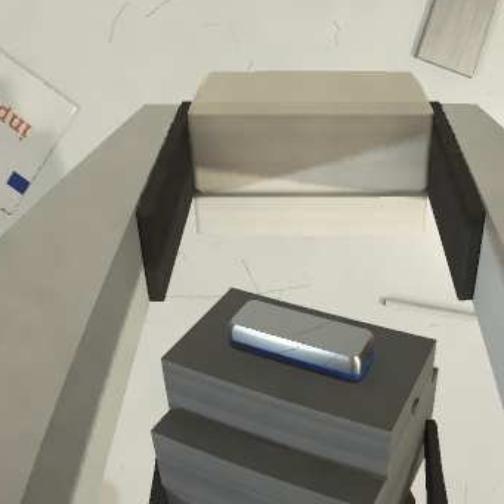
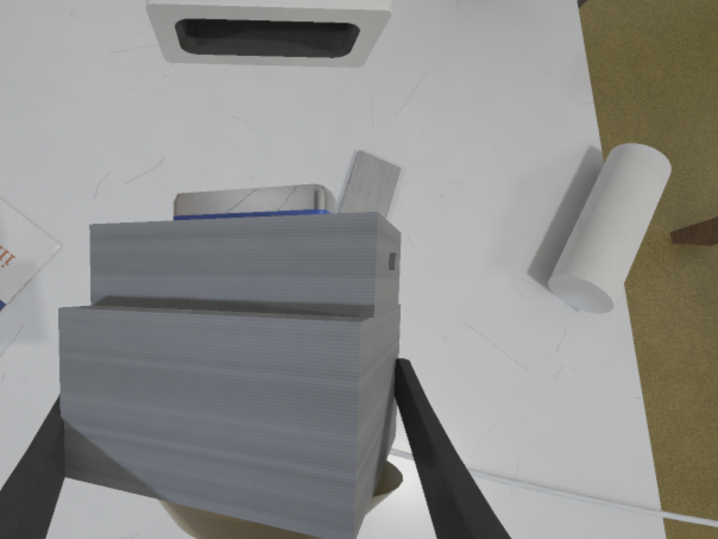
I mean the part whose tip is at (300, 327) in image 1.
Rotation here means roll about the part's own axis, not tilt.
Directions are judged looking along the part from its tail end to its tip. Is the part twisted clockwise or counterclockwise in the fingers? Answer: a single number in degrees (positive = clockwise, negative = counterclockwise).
-25

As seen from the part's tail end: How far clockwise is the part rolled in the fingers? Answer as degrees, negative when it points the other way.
-25

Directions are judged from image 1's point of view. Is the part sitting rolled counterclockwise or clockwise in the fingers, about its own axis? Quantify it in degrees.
25° clockwise
